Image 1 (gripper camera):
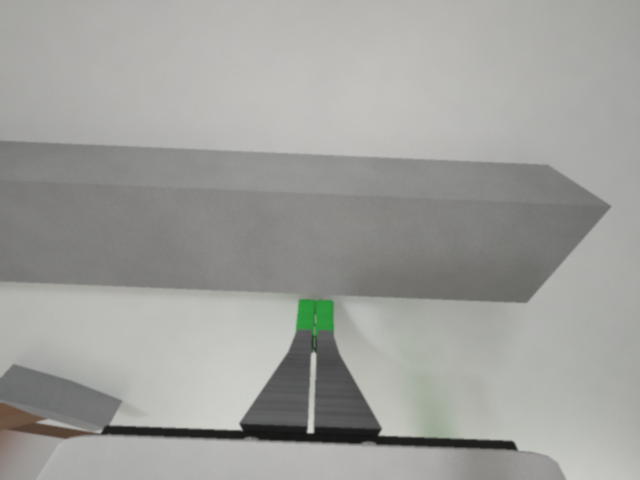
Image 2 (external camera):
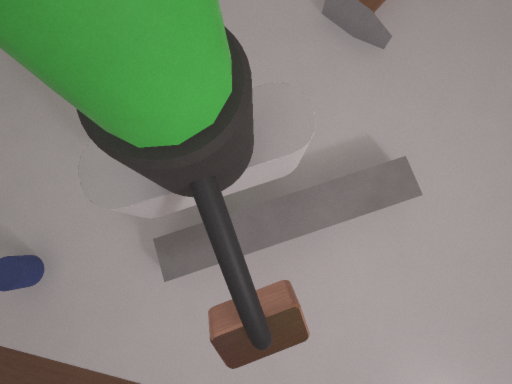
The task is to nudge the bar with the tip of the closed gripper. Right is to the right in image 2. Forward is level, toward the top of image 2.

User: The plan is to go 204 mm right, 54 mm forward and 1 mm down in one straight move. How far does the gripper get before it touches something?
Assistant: All the way
